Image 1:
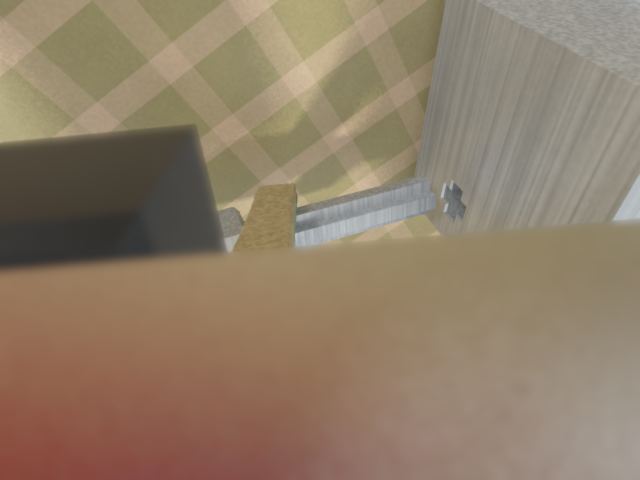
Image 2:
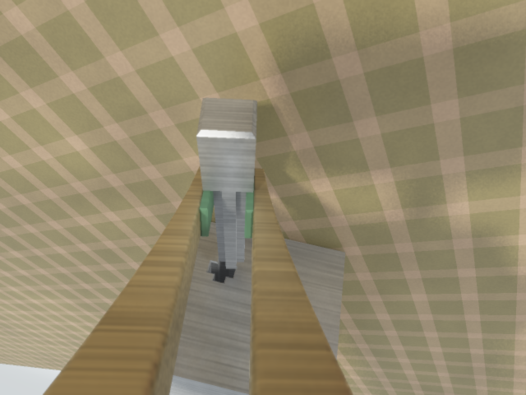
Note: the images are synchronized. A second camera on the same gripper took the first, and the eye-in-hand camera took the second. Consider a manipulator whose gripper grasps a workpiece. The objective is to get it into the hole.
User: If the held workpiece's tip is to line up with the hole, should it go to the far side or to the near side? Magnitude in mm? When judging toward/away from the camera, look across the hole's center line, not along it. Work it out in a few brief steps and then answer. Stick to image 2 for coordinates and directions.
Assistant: Image 2: leading end at [231, 257], hole at [221, 269]
Image 1: leading end at [425, 194], hole at [452, 202]
Let g be the gap along the axis, d the offset away from image 2's camera, and s the offset to the right in image 2
s ≈ 3.6 mm
In image 2 it looks 4.4 mm out along the axis: 0.47 g + 0.88 d - 0.02 s = 4.4
In image 1 it looks 6.1 mm out along the axis: 0.86 g + 0.44 d - 0.26 s = 6.1
Solving: g = 7.7 mm, d = 1.0 mm
Answer: 1.0 mm to the near side
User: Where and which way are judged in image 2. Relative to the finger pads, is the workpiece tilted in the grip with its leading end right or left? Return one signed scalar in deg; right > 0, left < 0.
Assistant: 0
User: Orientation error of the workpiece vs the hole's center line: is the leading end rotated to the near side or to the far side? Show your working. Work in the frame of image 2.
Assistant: If it were straight, the workpiece would be seen about 30° from end-on
It's seen about 28° from end-on
Its back end leans 30 - 28 = 2° to the near side, so its leading end points to the far side
Answer: far side
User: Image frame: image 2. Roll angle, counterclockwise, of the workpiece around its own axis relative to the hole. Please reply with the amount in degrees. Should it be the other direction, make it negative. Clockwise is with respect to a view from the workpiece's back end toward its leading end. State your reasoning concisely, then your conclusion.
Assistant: Across its leading end, its midline runs from [219, 256] to [244, 257]
Matched to the hole, that would run from [219, 254] to [244, 259]
So it's rolled about 11° counterclockwise
Answer: 11
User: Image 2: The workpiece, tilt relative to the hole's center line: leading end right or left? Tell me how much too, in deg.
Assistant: 2 degrees right
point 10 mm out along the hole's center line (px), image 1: [418, 210]
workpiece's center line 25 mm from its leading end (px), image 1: [335, 218]
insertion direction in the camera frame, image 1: [0.95, -0.22, 0.24]
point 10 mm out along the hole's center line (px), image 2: [222, 256]
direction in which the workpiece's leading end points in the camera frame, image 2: [-0.05, 0.60, 0.80]
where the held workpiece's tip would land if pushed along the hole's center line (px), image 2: [231, 267]
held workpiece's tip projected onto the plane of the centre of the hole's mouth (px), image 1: [451, 188]
